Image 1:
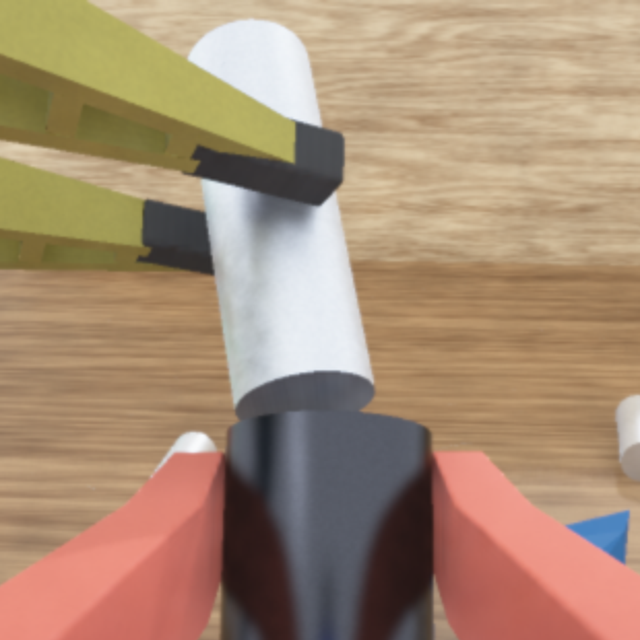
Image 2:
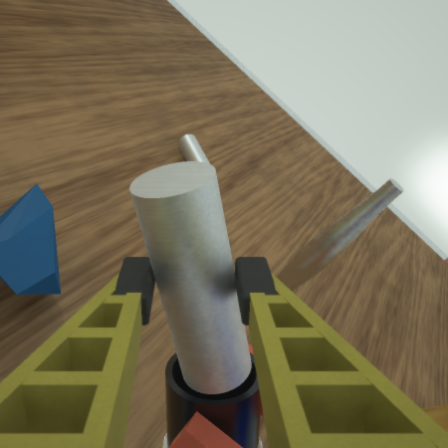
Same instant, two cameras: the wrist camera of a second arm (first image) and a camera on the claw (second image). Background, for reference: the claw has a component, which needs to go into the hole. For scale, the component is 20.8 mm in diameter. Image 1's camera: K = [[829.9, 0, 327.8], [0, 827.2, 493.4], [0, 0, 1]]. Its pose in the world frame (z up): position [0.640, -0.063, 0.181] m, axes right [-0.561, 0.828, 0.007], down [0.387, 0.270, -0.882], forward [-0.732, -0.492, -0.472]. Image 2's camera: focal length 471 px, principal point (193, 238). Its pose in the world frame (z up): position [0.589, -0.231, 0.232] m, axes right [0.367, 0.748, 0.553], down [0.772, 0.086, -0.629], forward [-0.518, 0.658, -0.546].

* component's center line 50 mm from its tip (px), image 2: (182, 220)
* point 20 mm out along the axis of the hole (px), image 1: (330, 309)
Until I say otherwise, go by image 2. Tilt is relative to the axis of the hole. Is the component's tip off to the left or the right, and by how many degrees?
The right, 11°
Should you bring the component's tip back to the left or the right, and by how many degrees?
The left, 11°
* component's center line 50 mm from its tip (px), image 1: (257, 127)
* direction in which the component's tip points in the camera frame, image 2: [0.20, 0.86, 0.48]
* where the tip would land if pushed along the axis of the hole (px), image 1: (304, 433)
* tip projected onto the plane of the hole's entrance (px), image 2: (216, 379)
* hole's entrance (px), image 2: (214, 370)
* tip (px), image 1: (305, 403)
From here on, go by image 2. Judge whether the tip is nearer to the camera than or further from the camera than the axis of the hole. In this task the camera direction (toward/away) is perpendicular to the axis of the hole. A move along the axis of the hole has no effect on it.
nearer
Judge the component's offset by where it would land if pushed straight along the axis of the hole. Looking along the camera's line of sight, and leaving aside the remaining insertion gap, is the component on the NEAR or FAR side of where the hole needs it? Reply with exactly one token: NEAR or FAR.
NEAR
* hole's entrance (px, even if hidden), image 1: (329, 437)
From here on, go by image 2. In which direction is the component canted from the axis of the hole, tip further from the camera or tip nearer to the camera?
further
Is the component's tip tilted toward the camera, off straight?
No.
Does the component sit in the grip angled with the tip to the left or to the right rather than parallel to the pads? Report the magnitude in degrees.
right, 11 degrees
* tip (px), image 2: (216, 366)
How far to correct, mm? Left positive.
0.8 mm
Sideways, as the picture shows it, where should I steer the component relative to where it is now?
Further left
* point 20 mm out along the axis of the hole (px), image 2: (215, 315)
